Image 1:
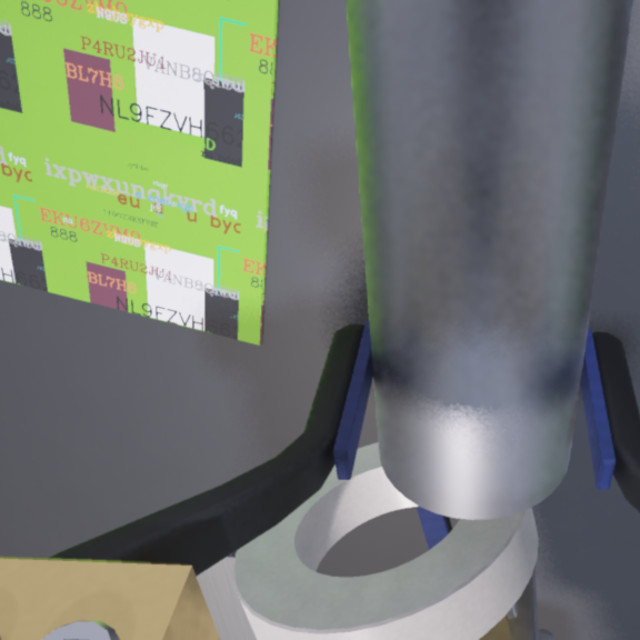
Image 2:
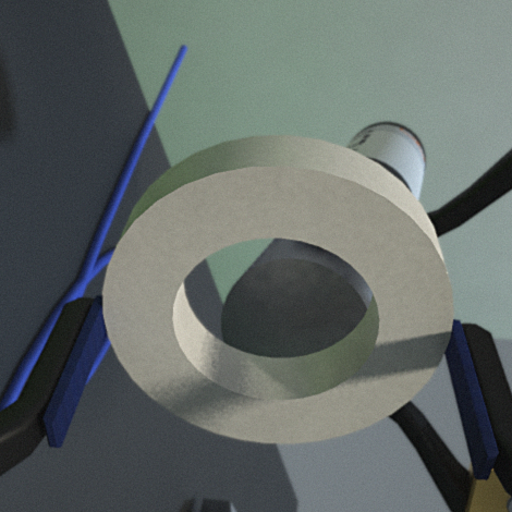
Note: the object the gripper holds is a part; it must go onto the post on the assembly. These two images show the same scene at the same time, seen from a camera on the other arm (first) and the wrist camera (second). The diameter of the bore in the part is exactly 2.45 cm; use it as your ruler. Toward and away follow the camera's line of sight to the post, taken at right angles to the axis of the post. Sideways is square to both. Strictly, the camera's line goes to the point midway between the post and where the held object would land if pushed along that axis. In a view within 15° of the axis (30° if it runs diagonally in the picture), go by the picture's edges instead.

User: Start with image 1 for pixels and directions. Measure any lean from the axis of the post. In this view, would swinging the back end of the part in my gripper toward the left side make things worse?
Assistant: No

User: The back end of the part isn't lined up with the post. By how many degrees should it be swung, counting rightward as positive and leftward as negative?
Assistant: -12.9°

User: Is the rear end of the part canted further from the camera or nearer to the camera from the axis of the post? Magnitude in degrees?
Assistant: 13.8° nearer

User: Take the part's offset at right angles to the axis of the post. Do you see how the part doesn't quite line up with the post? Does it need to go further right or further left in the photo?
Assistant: It needs to go further right.

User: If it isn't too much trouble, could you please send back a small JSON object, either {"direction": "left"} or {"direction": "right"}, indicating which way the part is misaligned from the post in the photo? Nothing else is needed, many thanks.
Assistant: {"direction": "left"}

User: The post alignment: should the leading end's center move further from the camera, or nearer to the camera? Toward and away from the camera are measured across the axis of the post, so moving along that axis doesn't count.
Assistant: nearer

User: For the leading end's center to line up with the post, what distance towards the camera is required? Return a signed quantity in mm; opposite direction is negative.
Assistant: +1.7
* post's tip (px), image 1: (474, 444)
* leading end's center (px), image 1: (380, 513)
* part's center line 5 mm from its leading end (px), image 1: (390, 542)
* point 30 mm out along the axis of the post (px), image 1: (469, 589)
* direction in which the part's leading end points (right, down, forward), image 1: [-0.22, -0.91, -0.34]
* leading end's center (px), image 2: (277, 286)
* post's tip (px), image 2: (294, 332)
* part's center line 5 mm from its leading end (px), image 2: (276, 310)
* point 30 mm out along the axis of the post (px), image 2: (239, 435)
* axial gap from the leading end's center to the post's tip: 14.2 mm
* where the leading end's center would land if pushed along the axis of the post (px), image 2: (300, 254)
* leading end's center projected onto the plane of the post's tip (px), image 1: (375, 438)
